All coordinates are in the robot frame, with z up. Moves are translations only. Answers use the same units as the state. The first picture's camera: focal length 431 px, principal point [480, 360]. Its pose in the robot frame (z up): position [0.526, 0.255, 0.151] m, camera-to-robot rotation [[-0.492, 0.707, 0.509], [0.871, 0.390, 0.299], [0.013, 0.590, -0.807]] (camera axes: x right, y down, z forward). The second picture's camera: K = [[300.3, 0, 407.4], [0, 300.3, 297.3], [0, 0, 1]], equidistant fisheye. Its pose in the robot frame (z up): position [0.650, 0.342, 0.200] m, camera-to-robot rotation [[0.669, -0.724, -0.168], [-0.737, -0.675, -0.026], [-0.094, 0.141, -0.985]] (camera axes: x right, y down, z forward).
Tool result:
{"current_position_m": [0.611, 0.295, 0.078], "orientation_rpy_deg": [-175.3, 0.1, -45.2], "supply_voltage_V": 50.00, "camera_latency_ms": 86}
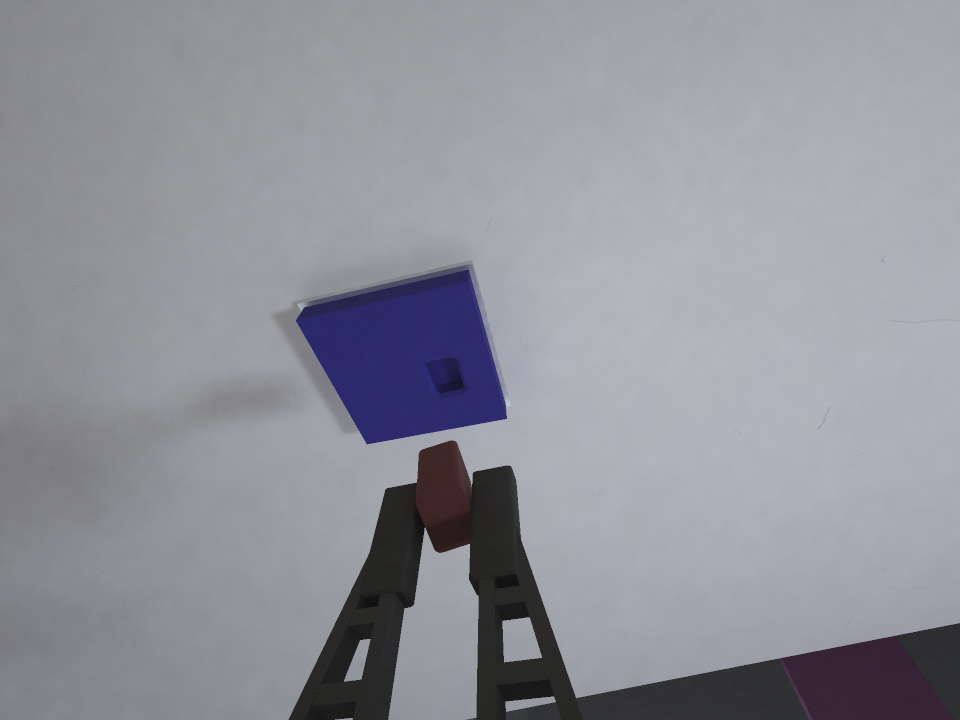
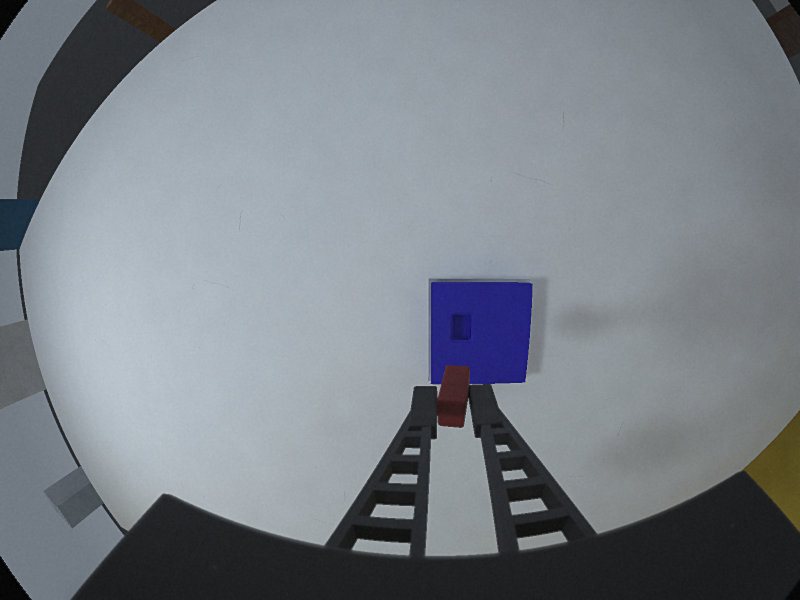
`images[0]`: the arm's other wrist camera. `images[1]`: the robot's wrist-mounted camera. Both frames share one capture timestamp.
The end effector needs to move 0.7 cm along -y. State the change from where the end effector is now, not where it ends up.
[0.000, -0.007, 0.000]
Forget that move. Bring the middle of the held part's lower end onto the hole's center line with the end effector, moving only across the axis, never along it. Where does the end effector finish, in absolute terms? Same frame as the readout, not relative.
[0.623, 0.298, 0.078]
